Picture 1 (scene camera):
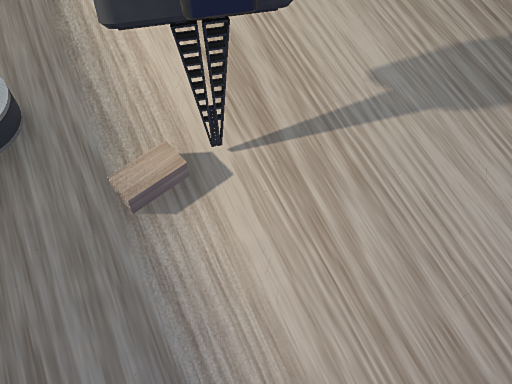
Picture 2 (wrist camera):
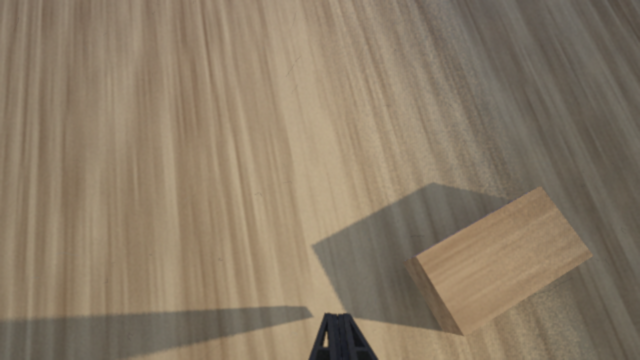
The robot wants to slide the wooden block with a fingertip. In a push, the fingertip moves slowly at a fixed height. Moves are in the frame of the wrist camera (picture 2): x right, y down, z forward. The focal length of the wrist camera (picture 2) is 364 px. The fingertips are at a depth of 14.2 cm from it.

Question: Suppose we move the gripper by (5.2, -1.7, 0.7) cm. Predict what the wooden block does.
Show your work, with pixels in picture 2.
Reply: The push goes from (337, 317) to (464, 269).
In picture 2, it goes mostly right.
The center of mass is at (491, 259).
The push's line passes through the center of mass.
Pushing right, through the center of mass, slides it with almost no turn.
Answer: It slides along with almost no turn.
